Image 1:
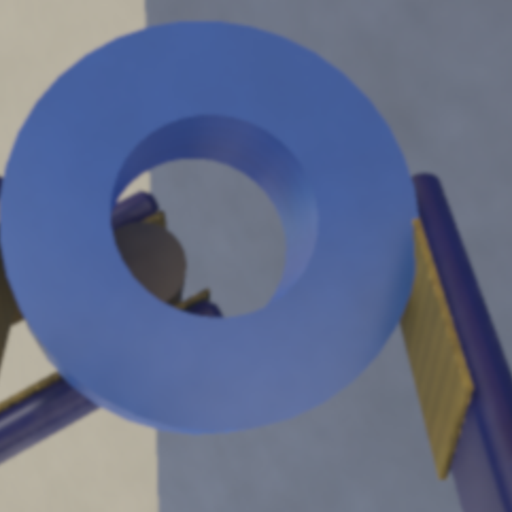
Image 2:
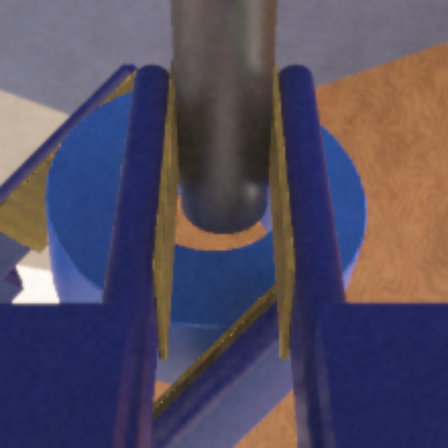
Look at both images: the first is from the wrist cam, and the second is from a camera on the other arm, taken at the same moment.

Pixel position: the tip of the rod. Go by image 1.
(141, 264)

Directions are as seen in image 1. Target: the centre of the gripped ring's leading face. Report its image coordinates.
(197, 245)

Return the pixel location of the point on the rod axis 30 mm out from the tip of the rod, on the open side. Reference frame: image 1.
(138, 178)

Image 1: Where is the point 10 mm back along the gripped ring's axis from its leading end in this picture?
(208, 224)

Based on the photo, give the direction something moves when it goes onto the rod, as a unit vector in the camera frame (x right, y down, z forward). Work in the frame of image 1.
[-0.05, 0.32, 0.95]

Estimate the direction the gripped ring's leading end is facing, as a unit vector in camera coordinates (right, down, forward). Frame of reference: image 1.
[-0.13, 0.25, 0.96]

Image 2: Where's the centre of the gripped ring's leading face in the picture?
(208, 186)

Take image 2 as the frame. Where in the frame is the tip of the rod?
(224, 200)

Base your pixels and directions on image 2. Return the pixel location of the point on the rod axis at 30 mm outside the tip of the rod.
(224, 329)

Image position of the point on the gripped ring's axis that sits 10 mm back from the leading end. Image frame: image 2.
(203, 229)

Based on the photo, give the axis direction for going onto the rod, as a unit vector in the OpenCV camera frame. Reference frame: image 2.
[0.00, -0.76, -0.65]

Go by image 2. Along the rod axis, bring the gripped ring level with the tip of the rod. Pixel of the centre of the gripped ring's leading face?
(208, 165)

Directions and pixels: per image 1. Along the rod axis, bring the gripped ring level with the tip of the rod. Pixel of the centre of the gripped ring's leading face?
(195, 254)

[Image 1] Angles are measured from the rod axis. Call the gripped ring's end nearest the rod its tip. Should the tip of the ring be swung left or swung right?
It should be swung right.

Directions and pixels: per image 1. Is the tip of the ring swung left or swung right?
It's swung left.

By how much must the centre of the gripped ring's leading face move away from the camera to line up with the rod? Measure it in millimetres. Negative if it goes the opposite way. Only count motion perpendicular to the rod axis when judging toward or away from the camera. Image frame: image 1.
-1.8

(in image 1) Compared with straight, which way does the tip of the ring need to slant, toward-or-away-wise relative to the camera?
Toward the camera

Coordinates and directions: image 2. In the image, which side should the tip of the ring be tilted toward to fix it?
Left

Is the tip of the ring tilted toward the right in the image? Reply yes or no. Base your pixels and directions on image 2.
yes
